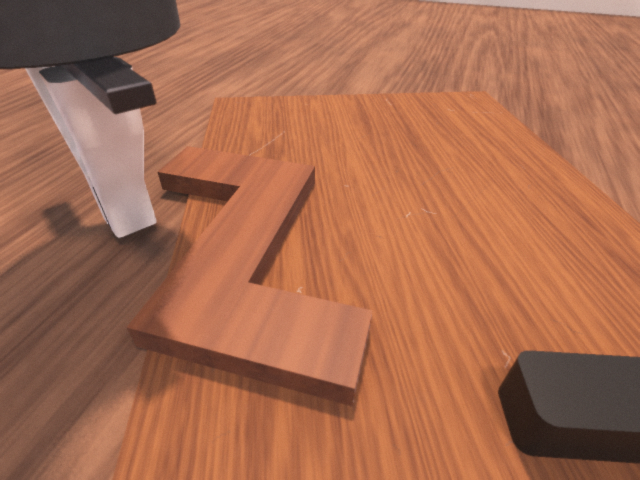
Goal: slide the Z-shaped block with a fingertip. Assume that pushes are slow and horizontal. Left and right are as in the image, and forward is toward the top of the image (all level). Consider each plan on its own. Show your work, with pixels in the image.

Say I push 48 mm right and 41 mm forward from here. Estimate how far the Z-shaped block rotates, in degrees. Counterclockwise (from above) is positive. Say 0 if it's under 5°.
Center of mass: [244, 236]
Path: [130, 219] to [246, 174]
Looking along the push, its line passes 46 mm left of the center of mass.
Pushing on the left turns it clockwise.
Answer: -24

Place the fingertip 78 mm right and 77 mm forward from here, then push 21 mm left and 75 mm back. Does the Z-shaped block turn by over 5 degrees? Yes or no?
Center of mass: [244, 236]
Path: [303, 144] to [253, 217]
Looking along the push, its line passes 3 mm right of the center of mass.
That leaves almost no lever to turn it.
Answer: No
